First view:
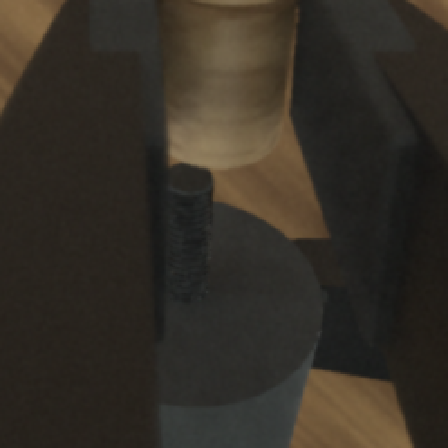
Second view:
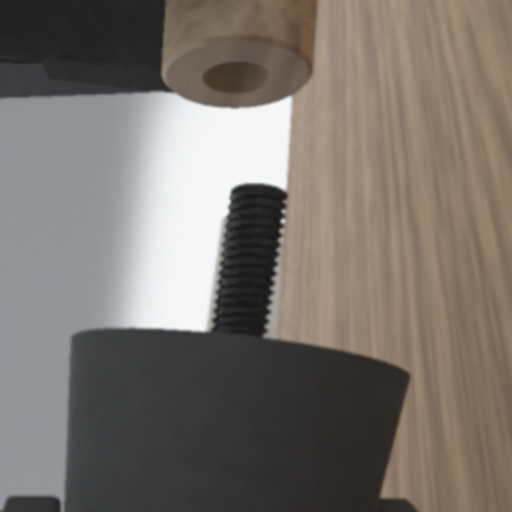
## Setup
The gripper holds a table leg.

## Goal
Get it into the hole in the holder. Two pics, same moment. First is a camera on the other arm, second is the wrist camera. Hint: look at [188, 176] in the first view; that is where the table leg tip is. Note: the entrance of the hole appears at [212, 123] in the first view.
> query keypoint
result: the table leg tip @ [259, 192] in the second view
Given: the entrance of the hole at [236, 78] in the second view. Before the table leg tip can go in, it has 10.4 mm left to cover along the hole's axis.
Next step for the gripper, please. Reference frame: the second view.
Swing the table leg's rear end 4° right, pivoting on its tip. Shift the table leg 3.0 mm left and 1.8 mm to the near side. Then push it straight in.
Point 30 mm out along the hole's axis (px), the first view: [196, 313]
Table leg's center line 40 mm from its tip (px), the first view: [179, 414]
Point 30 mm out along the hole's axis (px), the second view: [216, 385]
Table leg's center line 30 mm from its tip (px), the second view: [216, 486]
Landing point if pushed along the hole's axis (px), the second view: [266, 86]
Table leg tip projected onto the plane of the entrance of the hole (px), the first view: [193, 105]

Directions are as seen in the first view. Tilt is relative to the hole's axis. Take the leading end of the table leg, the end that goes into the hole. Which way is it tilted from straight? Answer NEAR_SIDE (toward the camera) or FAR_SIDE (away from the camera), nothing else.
FAR_SIDE

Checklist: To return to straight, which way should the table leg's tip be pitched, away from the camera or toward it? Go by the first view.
The tip should be pitched 4° toward the camera.
